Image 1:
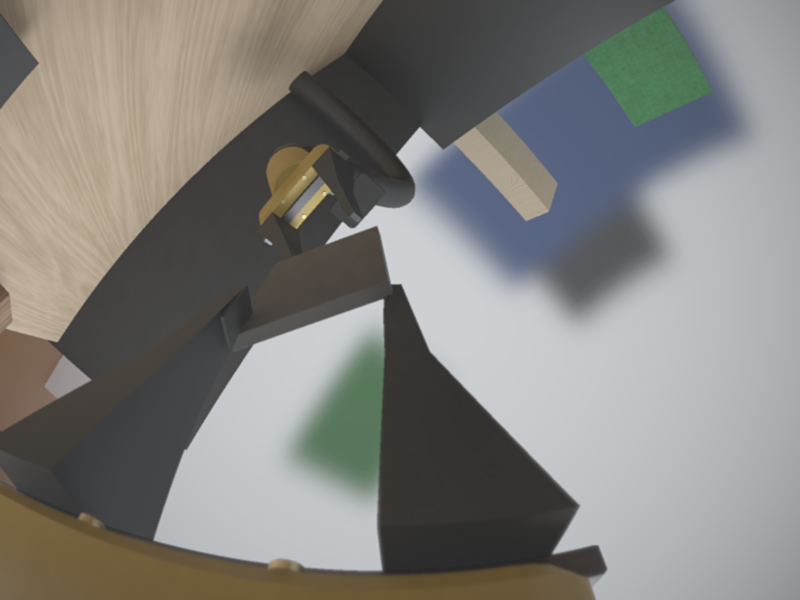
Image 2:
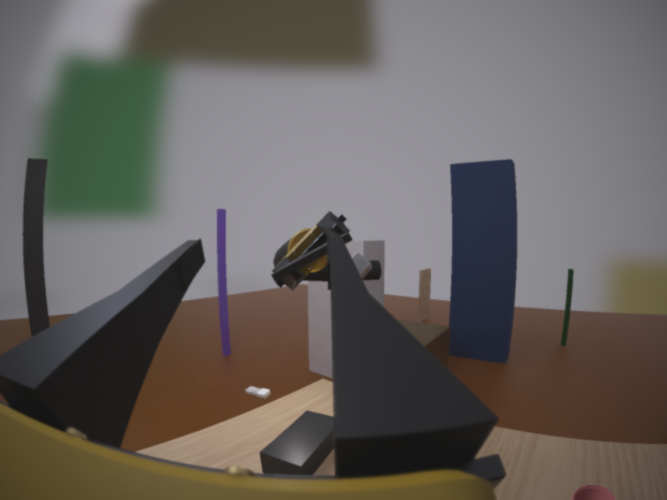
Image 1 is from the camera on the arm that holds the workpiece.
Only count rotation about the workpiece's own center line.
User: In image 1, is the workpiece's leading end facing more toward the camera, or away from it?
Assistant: away
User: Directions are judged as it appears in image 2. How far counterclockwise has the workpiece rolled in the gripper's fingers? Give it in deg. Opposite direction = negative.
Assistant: -18
